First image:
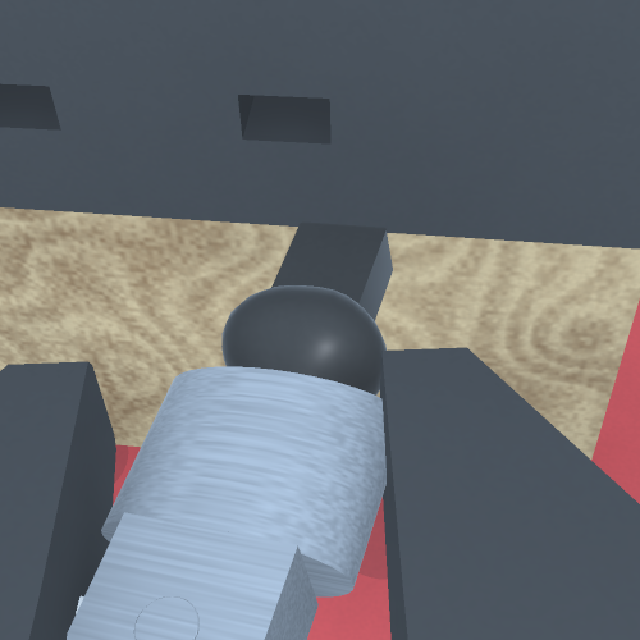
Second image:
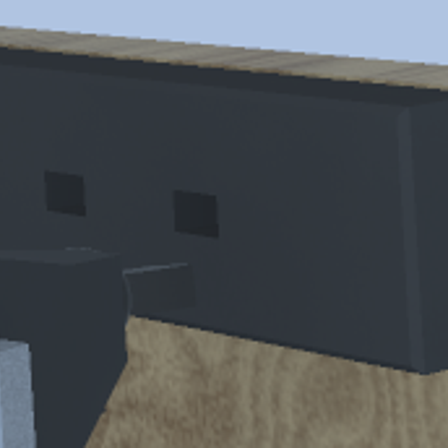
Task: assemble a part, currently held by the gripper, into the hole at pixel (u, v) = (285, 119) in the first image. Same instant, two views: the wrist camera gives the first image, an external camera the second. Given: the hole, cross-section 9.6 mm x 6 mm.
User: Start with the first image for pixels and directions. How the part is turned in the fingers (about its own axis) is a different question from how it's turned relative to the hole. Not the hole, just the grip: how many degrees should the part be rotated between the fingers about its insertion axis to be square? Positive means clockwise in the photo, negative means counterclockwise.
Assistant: 8.3°
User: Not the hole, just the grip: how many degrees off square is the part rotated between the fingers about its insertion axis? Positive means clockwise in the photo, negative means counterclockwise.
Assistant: -8.3°
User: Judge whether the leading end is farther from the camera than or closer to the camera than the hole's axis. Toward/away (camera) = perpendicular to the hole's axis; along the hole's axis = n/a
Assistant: farther
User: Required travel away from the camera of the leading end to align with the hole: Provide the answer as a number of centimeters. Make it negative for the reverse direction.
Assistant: -0.60
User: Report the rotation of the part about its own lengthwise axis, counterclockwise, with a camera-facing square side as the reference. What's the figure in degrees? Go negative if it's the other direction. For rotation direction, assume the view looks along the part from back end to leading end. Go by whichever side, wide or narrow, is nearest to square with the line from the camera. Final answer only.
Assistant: 24.1
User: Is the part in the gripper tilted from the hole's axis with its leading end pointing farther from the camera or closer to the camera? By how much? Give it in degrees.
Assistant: 1.1 degrees closer
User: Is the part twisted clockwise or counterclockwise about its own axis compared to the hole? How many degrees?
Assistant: 8.4 degrees counterclockwise
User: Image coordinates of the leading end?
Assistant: (347, 243)
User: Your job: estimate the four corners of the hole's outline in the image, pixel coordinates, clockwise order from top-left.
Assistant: (237, 94), (329, 98), (331, 144), (242, 139)
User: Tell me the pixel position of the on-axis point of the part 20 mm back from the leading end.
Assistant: (288, 392)
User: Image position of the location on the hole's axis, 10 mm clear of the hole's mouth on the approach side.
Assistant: (269, 184)
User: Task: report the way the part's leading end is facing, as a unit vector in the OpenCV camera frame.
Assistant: [0.33, -0.75, 0.57]
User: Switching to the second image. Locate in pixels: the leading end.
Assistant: (178, 285)
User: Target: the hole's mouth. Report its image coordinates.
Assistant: (195, 213)
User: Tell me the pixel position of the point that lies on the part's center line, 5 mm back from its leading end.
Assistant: (147, 290)
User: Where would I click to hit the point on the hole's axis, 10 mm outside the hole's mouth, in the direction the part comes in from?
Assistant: (140, 224)
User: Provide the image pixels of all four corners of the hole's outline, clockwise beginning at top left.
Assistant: (172, 189), (216, 195), (219, 238), (175, 231)
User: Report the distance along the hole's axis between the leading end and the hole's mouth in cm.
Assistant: 1.01 cm
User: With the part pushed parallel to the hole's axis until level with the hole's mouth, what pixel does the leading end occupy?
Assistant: (234, 273)
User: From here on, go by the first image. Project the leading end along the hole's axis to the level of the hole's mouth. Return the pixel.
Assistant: (358, 177)
